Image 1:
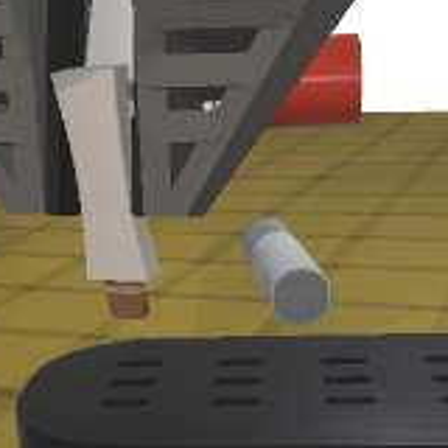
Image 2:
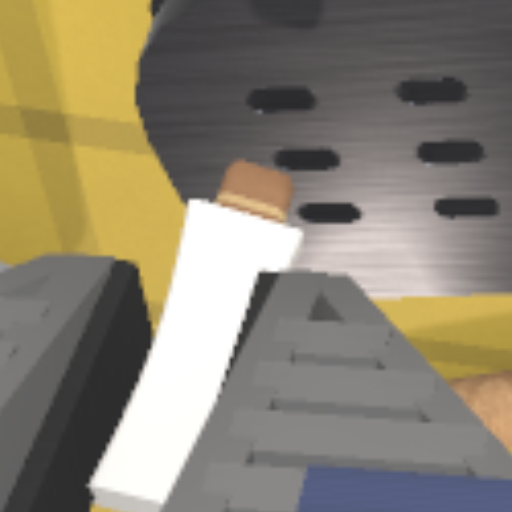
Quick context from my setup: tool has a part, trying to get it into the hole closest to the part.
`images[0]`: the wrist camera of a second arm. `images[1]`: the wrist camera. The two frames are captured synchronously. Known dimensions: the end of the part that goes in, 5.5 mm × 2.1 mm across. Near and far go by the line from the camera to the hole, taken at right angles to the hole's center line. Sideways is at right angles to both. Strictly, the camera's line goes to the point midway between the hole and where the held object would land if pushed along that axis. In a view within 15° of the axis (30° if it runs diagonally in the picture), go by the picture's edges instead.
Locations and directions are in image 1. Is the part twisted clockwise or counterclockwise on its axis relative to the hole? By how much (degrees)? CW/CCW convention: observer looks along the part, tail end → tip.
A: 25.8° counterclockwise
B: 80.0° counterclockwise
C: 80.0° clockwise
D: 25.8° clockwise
D
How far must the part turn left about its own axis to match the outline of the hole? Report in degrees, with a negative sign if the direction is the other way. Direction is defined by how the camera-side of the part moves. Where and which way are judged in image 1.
-25.8
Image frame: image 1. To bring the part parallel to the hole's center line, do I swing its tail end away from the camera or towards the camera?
away
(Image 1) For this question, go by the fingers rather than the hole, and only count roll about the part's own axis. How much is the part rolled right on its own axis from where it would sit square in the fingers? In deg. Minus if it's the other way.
-15.1
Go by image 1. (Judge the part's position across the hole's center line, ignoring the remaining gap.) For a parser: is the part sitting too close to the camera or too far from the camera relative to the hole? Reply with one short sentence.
It is too close to the camera.
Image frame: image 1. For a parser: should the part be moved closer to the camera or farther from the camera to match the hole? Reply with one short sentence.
It should be moved farther from the camera.
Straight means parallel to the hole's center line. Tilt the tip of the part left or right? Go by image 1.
Left
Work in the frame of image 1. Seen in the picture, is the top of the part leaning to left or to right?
left
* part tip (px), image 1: (130, 315)
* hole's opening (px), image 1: (140, 363)
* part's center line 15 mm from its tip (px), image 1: (110, 197)
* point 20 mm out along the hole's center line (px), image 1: (130, 206)
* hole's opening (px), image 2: (281, 100)
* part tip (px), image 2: (262, 174)
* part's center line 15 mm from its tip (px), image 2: (211, 331)
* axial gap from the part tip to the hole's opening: 7 mm
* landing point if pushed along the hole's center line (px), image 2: (278, 113)
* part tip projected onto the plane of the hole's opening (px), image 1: (133, 367)
